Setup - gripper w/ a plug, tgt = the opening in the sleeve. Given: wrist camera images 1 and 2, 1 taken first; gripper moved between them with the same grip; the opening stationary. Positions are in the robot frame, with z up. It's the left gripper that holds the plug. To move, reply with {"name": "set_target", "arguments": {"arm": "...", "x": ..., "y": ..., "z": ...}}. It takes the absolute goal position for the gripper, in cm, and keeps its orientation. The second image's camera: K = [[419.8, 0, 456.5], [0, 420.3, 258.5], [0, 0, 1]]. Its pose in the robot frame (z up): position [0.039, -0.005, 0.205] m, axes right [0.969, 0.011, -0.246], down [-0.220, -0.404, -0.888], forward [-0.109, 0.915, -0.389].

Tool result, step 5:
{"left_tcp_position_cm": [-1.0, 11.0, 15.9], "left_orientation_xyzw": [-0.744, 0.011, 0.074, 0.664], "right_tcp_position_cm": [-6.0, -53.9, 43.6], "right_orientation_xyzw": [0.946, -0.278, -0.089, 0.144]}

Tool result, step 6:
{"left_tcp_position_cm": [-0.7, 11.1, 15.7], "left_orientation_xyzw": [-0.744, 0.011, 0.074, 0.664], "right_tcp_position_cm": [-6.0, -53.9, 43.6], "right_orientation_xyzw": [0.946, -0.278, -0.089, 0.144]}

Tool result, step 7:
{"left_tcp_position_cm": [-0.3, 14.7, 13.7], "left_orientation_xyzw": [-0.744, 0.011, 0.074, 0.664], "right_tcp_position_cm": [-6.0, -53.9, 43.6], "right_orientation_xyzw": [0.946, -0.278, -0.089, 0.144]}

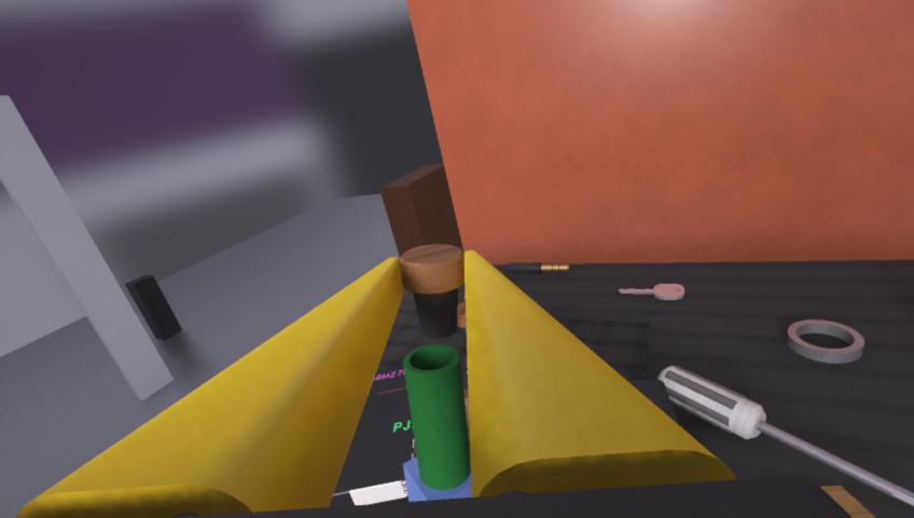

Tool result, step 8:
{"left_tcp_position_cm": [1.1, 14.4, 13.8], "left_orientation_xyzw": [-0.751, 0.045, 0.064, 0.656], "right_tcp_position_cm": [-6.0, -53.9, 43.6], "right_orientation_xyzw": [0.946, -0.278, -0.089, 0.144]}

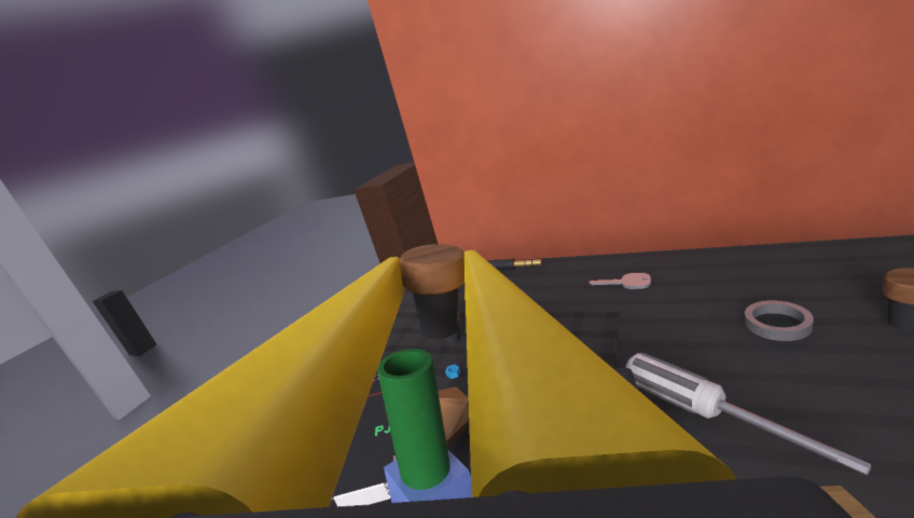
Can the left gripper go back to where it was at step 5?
{"name": "set_target", "arguments": {"arm": "left", "x": -1.0, "y": 11.0, "z": 15.9}}
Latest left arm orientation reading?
[-0.751, 0.045, 0.064, 0.656]
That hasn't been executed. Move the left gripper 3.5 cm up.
{"name": "set_target", "arguments": {"arm": "left", "x": 1.1, "y": 14.4, "z": 17.3}}
